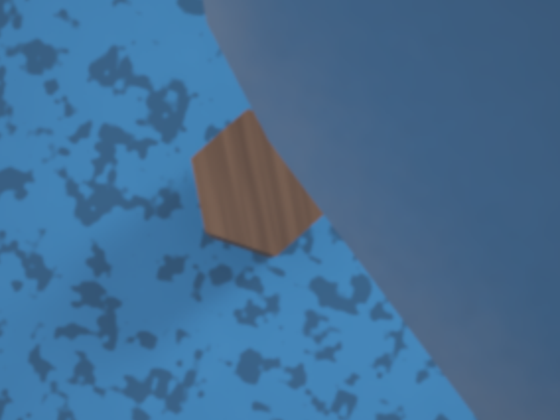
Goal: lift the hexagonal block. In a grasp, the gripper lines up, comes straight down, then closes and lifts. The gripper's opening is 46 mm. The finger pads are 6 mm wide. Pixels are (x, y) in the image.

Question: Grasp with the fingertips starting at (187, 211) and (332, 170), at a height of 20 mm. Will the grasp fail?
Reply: No.
